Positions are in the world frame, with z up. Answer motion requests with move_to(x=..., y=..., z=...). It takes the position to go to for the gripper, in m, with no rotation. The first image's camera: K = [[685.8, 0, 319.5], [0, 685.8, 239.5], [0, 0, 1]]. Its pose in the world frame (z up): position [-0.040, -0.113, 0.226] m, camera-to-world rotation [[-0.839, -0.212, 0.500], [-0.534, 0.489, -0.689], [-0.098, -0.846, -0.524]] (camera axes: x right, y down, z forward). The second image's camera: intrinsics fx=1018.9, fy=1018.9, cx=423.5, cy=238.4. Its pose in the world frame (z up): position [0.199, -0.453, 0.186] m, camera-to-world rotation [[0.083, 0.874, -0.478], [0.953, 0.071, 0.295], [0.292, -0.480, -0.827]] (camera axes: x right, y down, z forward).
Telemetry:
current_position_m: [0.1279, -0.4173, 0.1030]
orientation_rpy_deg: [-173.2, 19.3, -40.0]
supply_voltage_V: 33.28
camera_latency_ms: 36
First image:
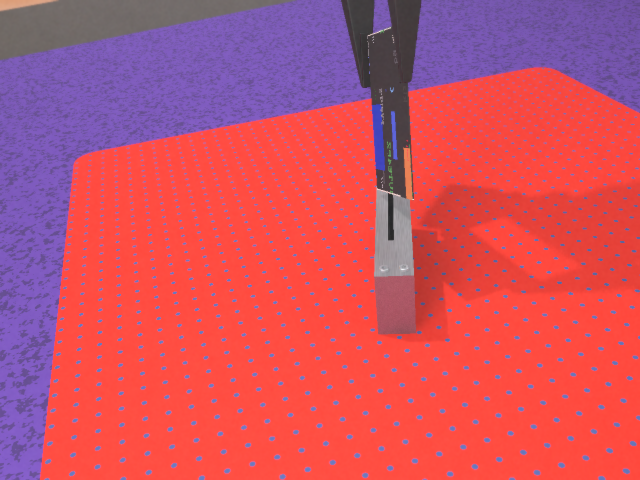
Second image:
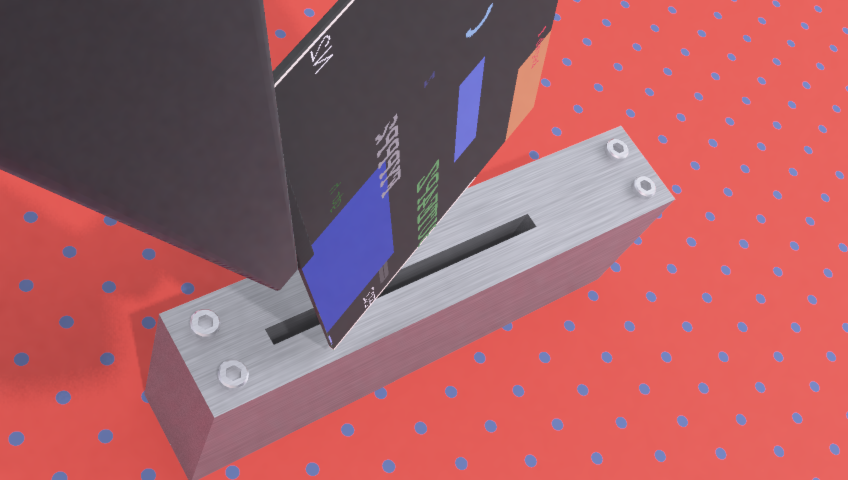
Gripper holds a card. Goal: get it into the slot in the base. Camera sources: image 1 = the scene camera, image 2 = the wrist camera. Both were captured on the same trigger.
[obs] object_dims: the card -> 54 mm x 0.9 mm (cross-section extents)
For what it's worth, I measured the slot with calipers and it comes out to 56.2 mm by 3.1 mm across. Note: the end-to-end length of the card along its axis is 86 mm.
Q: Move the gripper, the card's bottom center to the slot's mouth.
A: move_to(x=0.1311, y=-0.4181, z=0.0903)
